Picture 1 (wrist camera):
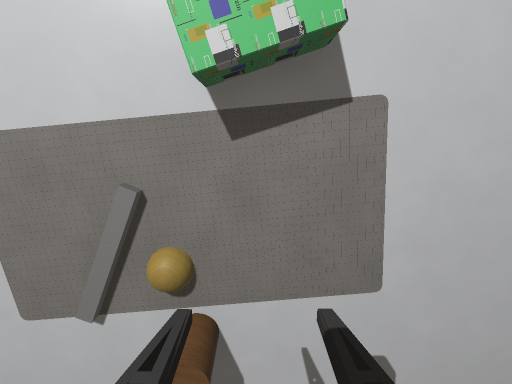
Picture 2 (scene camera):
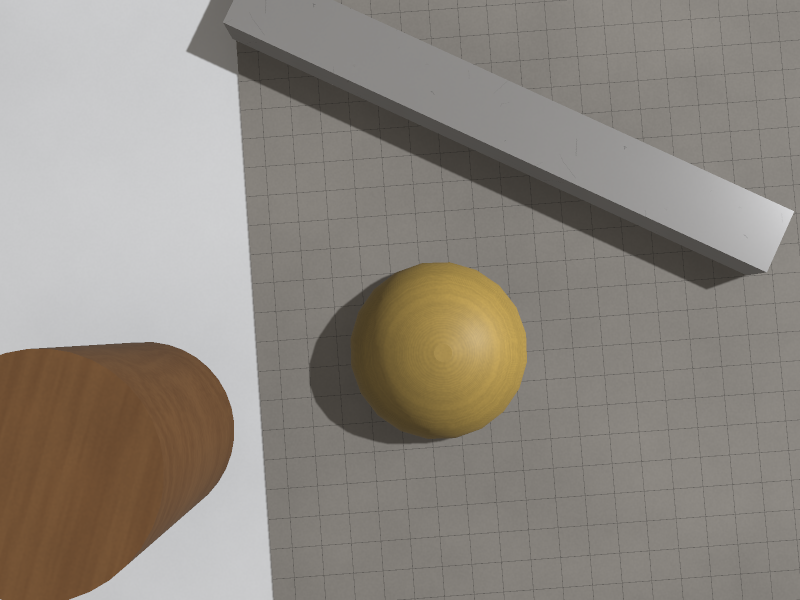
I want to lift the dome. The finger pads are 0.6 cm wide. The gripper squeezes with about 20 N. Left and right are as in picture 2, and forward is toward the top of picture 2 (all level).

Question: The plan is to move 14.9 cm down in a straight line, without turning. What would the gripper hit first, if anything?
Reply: Nothing
